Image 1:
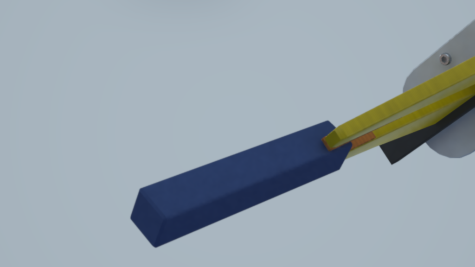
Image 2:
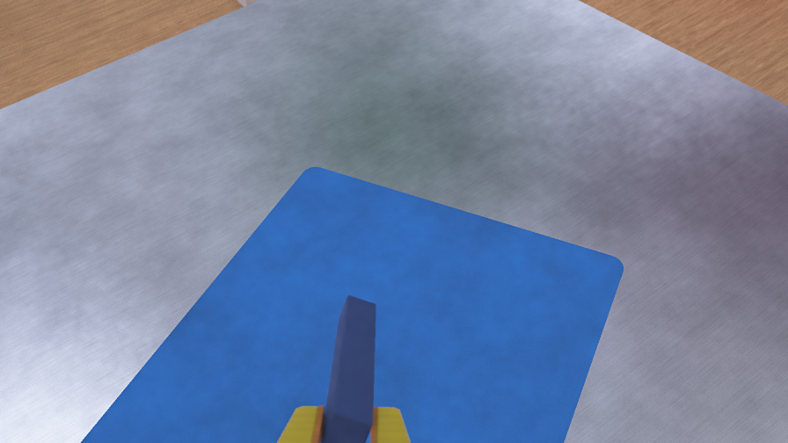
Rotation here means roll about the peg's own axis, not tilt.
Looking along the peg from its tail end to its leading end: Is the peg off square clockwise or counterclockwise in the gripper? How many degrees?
clockwise, 19°
